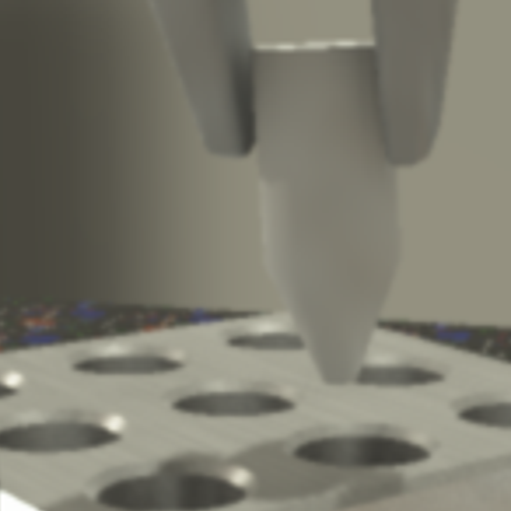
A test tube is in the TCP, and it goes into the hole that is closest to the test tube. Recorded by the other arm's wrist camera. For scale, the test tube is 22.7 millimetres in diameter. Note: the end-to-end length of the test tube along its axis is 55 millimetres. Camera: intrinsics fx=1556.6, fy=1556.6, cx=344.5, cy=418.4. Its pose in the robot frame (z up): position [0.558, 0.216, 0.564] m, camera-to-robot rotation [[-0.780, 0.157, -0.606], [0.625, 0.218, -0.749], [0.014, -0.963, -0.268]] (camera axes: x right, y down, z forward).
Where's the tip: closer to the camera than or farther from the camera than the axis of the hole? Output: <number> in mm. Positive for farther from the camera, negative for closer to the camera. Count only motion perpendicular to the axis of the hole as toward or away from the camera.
2.0

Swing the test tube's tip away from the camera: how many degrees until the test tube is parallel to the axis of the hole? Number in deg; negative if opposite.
1

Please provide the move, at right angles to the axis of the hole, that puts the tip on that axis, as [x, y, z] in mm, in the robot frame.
[-1.8, 4.0, 0.0]

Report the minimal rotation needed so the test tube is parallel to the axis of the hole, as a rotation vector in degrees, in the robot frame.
[-3, -3, 0]

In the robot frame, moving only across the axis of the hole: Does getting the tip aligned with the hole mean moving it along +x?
no

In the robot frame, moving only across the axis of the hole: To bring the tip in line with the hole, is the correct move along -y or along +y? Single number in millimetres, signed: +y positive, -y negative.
4.0
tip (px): (339, 380)
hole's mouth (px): (361, 444)
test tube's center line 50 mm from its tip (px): (322, 79)
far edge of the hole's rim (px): (361, 425)
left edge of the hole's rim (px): (292, 443)
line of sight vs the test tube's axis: 77 degrees
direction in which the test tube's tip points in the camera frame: [0.05, 0.97, 0.25]
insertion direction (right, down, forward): [-0.01, 0.96, 0.27]
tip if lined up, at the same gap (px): (362, 384)
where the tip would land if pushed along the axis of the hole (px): (338, 440)
